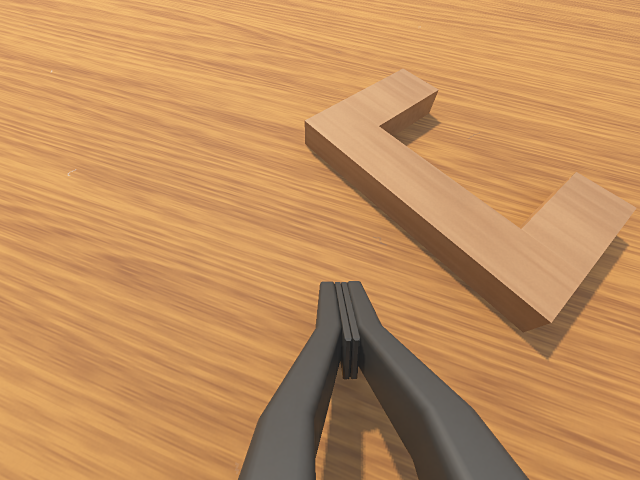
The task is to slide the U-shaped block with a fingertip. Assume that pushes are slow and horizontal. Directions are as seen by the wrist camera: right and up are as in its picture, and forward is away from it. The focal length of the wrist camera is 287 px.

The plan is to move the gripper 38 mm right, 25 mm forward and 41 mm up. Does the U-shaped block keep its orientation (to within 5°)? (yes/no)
yes

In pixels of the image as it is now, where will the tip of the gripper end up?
[427, 187]
